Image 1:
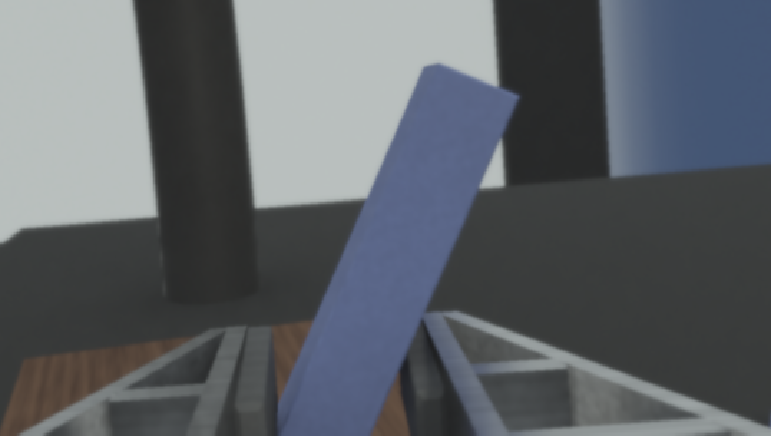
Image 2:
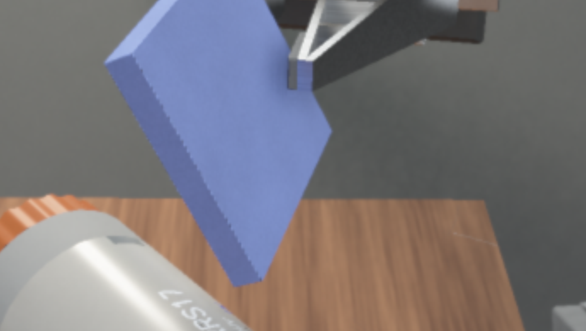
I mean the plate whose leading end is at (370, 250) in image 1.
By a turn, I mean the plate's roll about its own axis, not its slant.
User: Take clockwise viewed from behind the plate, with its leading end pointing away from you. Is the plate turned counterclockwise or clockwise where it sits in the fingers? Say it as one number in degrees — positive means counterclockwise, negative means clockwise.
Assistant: -27

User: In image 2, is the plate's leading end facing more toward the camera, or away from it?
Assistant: Toward

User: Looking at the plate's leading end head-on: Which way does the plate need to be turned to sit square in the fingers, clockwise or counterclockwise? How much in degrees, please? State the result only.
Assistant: Clockwise, 27°
